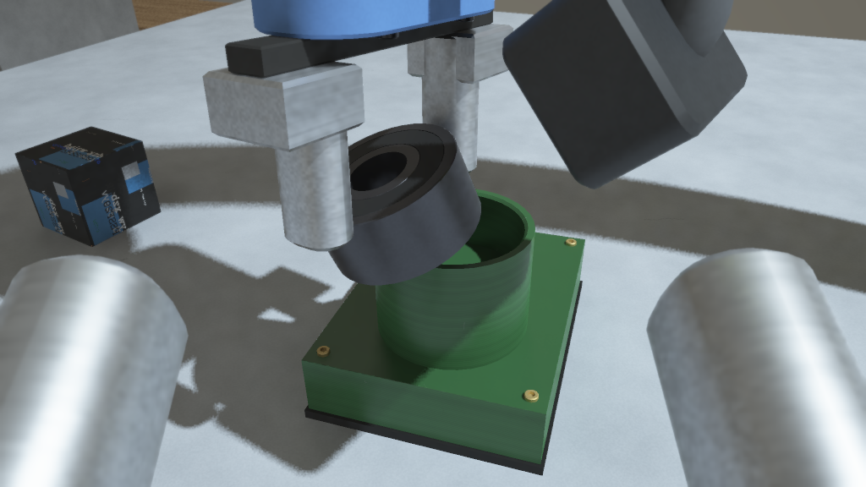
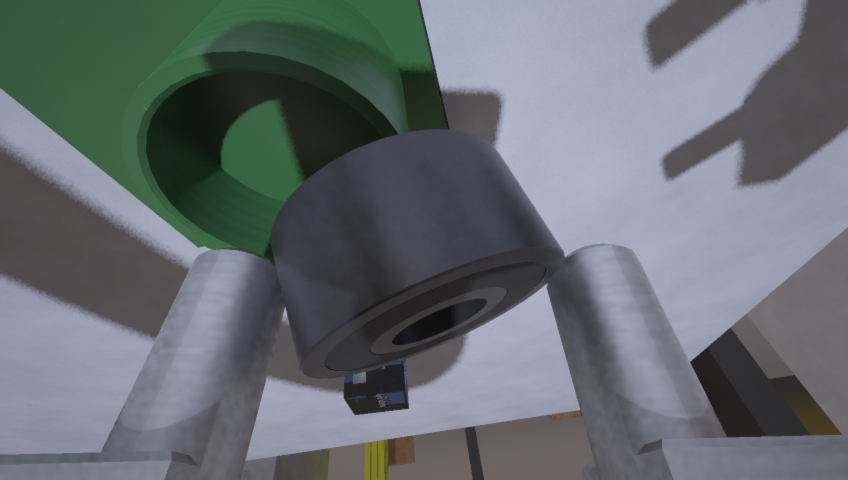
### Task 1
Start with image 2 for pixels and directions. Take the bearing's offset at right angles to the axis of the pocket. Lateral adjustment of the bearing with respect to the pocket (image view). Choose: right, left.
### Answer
Left
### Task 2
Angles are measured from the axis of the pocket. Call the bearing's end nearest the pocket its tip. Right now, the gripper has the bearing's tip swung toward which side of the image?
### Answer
Left
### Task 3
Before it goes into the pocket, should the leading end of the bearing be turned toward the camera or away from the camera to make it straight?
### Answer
away
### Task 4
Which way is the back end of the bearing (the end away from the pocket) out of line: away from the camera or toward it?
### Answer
Away from the camera
